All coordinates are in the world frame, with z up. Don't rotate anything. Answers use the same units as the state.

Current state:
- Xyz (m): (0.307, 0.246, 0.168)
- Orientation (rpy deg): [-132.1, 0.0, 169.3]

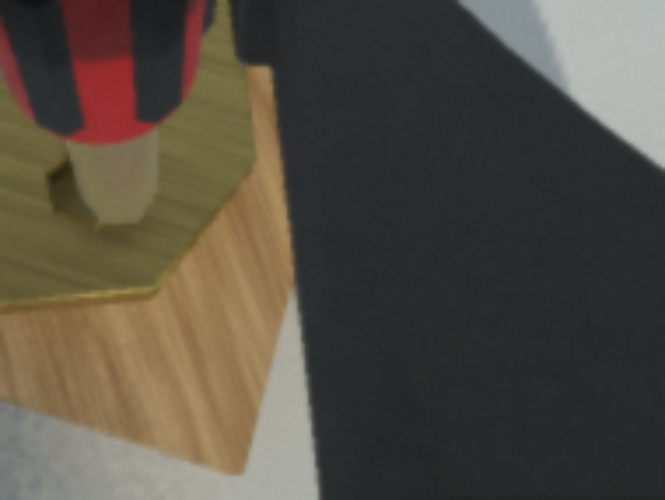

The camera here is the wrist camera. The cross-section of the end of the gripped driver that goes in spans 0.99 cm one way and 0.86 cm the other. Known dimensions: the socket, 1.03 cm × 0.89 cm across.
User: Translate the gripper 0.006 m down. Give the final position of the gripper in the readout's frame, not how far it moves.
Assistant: (0.307, 0.246, 0.162)
